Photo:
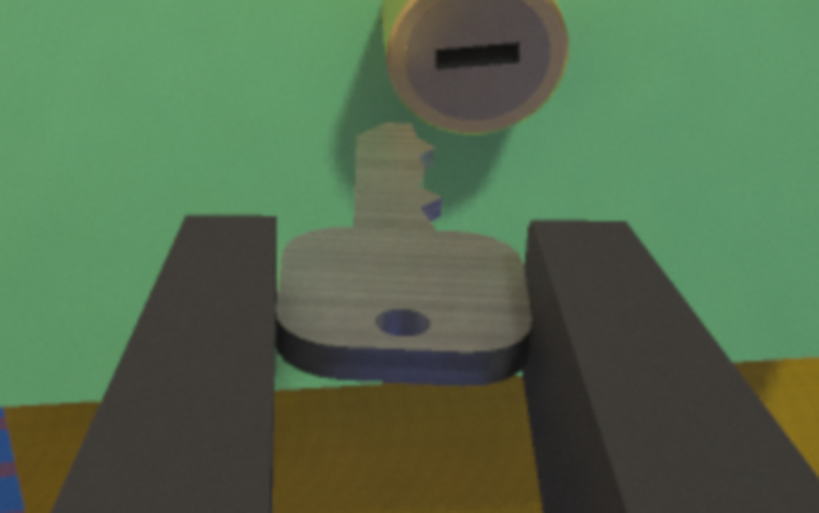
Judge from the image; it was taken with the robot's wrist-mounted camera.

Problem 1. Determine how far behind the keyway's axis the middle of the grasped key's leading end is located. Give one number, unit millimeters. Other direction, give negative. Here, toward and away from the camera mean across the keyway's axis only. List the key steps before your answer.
Tip at [398, 132], keyway at [477, 55]
Gap along the axis ≈ 7.9 mm
Pushed straight in, it lands at [394, 95]
Its miss has a component of 24.7 px away from the viewer
Scale that way ≈ 9.5 px/mm
Offset = 24.7 / 9.5 = 2.6 mm
Answer: 2.6

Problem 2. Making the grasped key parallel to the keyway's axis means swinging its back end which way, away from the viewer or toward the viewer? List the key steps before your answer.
Tip at [398, 132]
30 mm back along its center line: [401, 291]
If it were straight, that would be at [417, 309]
The difference has a component of 18.8 px toward the viewer
At about 11.02 px/mm, that's 18.8 / 11.02 = 1.7 mm
Its back end leans asin(1.7 / 30) = 3° that way, so its tip points away from the viewer
Answer: Away

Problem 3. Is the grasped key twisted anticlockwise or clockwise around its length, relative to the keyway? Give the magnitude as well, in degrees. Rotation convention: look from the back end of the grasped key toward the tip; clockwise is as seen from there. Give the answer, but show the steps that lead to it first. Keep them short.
Across its tip, its midline runs from [385, 132] to [410, 133]
Matched to the keyway, that would run from [385, 133] to [410, 131]
So it's rolled about 6° clockwise
Answer: Clockwise, 6°

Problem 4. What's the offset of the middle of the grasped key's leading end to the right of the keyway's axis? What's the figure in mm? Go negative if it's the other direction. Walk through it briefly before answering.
Tip at [398, 132], keyway at [477, 55]
Gap along the axis ≈ 7.9 mm
Pushed straight in, it lands at [394, 95]
Its miss has a component of 88.7 px to the left
Scale that way ≈ 10.65 px/mm
Offset = 88.7 / 10.65 = 8.3 mm
Answer: -8.3
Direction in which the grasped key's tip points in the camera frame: [0.12, -0.46, 0.88]
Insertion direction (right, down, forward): [0.08, -0.50, 0.86]
